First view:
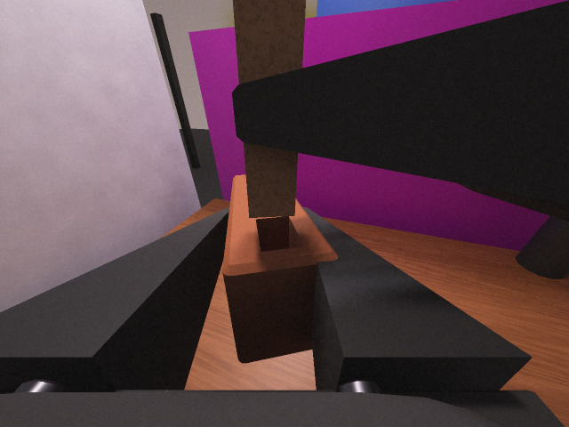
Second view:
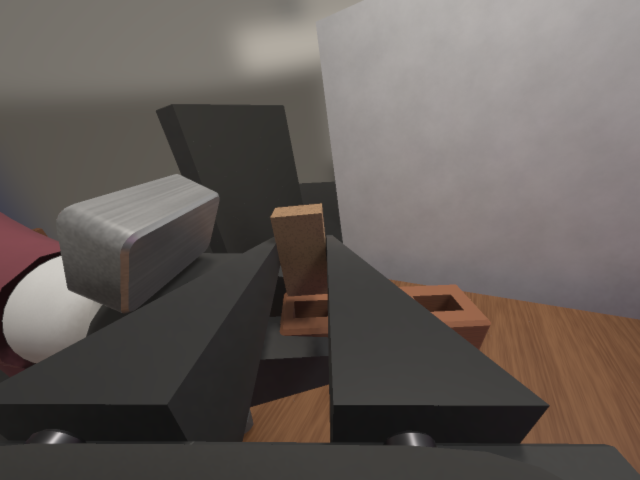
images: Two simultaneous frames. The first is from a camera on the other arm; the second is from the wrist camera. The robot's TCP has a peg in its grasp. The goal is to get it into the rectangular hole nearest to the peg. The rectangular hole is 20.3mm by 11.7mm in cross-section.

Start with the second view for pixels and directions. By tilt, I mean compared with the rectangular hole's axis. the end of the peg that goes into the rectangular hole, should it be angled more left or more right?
left
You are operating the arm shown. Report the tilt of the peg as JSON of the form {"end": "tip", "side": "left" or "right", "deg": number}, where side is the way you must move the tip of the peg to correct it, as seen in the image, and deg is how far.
{"end": "tip", "side": "left", "deg": 5}
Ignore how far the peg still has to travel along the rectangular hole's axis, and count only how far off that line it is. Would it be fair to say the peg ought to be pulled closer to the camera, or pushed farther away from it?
pulled
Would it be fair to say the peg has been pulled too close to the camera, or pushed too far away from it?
pushed
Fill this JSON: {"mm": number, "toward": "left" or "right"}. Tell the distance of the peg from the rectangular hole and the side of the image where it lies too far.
{"mm": 2.0, "toward": "left"}
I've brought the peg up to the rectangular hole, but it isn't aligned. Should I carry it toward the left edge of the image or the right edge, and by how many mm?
The right edge, 2.0 mm
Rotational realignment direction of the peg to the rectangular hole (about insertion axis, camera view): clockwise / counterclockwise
counterclockwise
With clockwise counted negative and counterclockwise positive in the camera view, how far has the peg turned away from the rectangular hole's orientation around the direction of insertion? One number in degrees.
-3°
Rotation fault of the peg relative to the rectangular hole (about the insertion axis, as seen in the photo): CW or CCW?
CW
